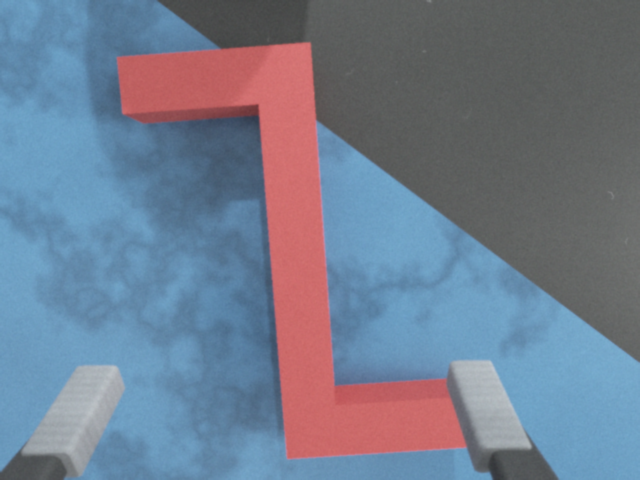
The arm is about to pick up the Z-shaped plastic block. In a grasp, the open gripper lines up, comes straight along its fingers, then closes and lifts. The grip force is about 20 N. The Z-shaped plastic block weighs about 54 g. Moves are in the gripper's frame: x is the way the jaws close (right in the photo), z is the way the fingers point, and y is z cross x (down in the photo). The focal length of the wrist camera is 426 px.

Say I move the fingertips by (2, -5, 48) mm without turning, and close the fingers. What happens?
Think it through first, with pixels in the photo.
Open fingertips: (182, 257) and (419, 253)
Their height above the table: 9 mm
Way in: clear.
The fingers overlap it by 8 mm from their tips.
Width at the pads: 17 mm
Once gripped, the pads press on it head-on.
Weight: about 54 g
Center of mass: (299, 255)
The pads can hold that.
Answer: It's held firmly, and lifts cleanly.

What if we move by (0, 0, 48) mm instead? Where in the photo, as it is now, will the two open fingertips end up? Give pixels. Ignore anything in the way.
(178, 269) and (410, 265)

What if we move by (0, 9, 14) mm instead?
(149, 362) and (430, 359)
